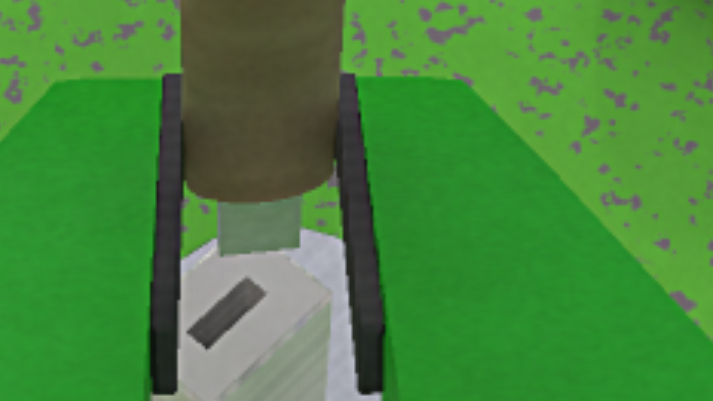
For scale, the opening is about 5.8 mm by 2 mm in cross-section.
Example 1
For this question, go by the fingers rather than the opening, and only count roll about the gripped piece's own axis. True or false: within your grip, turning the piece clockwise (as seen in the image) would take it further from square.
False
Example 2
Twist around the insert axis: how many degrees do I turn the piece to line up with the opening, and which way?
40°, counterclockwise
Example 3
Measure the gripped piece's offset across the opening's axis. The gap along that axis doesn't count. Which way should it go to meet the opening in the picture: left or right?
Left
